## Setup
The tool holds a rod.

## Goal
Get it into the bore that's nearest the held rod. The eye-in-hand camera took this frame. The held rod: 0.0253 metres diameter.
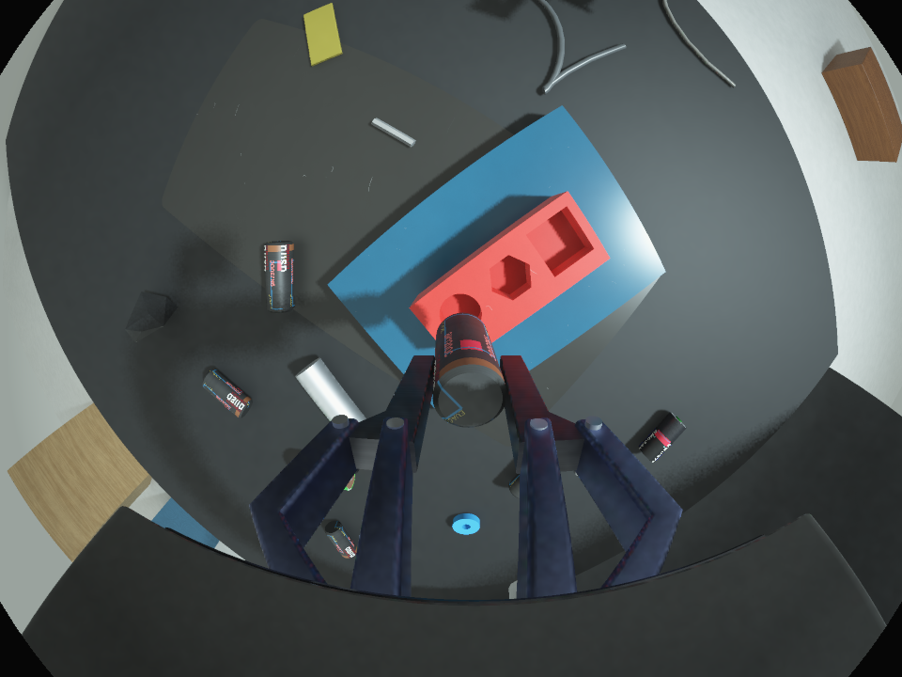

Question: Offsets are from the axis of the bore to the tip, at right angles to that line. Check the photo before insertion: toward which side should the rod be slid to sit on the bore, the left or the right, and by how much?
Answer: The left, 1.4 mm

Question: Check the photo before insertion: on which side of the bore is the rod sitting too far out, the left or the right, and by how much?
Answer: The right, 1.4 mm

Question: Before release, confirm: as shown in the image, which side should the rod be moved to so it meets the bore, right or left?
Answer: Left

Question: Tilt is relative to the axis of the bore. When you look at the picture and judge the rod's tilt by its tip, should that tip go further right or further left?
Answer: The tip should go further right.

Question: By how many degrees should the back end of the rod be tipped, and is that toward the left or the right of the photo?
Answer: 4.0°, toward the left.

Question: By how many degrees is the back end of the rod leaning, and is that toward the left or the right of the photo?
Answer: 4.0°, toward the right.

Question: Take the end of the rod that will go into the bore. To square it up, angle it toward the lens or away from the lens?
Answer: Away from the lens

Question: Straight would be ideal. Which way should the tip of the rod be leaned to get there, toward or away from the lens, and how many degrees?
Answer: Away from the lens, 2.1°

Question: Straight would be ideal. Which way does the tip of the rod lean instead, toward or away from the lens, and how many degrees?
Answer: Toward the lens, 2.1°
